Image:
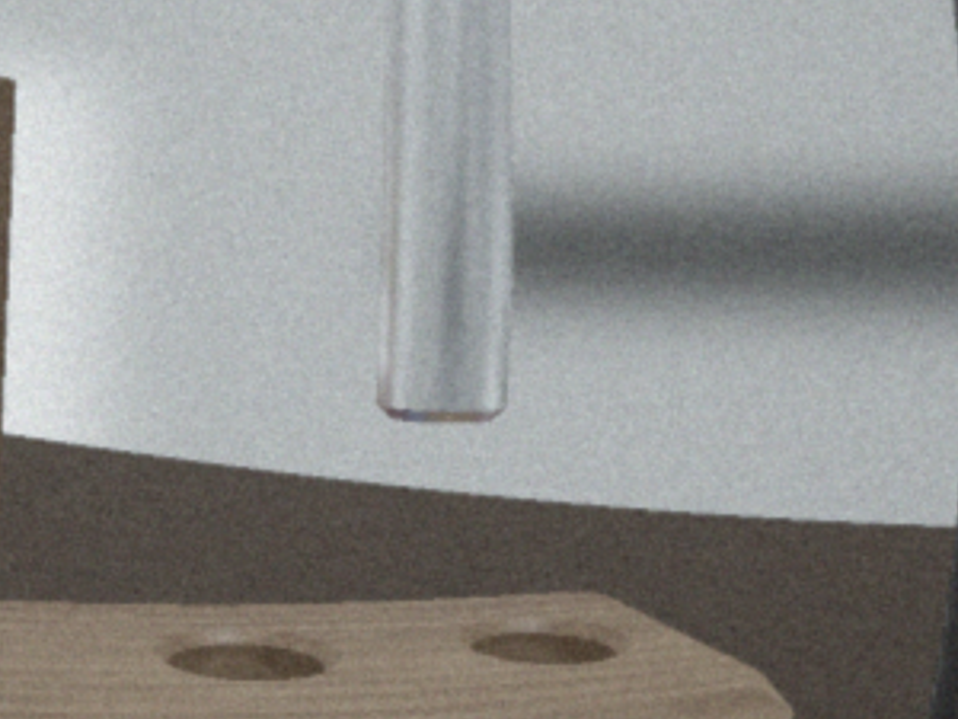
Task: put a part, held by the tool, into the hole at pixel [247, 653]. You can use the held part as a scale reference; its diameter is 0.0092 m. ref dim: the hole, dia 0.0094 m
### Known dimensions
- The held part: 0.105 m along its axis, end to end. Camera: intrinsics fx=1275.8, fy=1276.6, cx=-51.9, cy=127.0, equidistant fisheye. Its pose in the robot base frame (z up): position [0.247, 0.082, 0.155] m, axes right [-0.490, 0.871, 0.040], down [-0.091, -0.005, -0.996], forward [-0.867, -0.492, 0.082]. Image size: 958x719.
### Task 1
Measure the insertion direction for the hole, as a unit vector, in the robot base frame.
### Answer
[0.03, 0.01, -1.00]
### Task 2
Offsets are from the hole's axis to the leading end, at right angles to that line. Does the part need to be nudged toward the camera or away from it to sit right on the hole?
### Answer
Toward it
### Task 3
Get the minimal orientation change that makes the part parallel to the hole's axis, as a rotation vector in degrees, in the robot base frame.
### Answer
[0, 0, 0]
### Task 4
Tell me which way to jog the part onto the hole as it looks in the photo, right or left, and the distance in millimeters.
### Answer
Left, 11 millimeters
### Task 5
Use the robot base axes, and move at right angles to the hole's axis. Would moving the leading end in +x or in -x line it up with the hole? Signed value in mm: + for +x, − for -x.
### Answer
18
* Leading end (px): (440, 418)
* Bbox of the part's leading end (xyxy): [388, 413, 493, 423]
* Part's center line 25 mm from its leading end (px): (447, 57)
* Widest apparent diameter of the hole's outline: 160 px
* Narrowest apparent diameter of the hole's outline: 45 px
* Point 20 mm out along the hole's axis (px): (267, 313)
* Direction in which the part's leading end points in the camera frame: [-0.04, 0.99, -0.11]
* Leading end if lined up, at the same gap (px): (261, 441)
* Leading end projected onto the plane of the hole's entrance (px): (427, 596)
